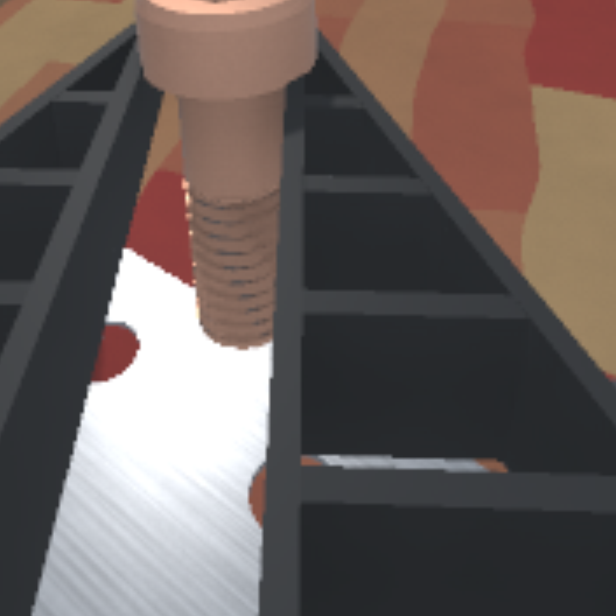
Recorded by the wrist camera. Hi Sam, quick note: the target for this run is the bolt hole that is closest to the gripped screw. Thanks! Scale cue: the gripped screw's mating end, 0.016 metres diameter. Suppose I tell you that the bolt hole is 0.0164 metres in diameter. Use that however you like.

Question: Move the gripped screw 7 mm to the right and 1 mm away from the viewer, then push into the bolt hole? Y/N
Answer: No. Tilt the gripped screw's upper end 3° toward the viewer, pivoting on its tip. Then make that move, and push it straight in.

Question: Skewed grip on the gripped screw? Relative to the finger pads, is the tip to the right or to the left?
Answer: Right

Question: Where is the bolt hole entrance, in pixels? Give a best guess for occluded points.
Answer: [294, 493]

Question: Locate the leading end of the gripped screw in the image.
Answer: [246, 312]

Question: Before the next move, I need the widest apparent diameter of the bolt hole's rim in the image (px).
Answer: 93 px

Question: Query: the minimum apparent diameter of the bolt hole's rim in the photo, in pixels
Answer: 92 px

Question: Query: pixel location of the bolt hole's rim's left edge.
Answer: [248, 495]

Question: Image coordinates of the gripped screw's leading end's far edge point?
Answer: [246, 279]

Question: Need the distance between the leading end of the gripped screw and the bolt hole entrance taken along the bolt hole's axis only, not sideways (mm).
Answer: 43 mm

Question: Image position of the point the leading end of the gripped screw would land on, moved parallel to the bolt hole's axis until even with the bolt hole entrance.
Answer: [254, 502]

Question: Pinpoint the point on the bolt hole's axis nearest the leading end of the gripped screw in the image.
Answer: [291, 303]

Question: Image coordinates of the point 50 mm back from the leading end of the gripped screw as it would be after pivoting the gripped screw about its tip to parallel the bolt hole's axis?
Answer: [234, 27]
